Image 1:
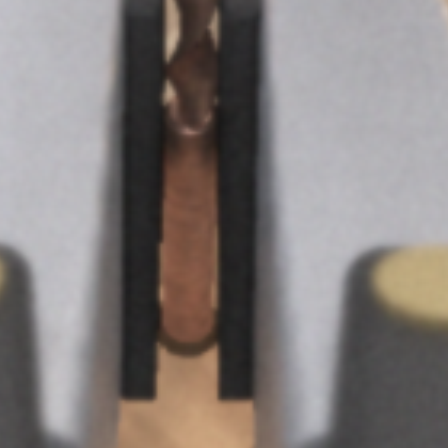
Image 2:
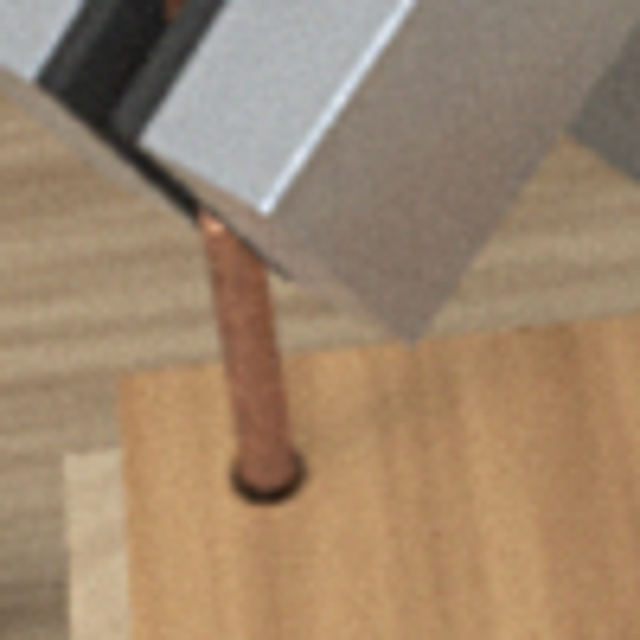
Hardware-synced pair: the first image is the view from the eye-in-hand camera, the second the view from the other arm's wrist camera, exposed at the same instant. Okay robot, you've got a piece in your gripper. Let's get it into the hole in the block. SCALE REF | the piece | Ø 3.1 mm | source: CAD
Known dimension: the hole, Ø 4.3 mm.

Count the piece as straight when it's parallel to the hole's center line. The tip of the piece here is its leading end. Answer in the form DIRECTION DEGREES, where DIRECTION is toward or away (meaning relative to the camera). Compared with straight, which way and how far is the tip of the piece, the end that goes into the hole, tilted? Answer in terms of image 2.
away 3
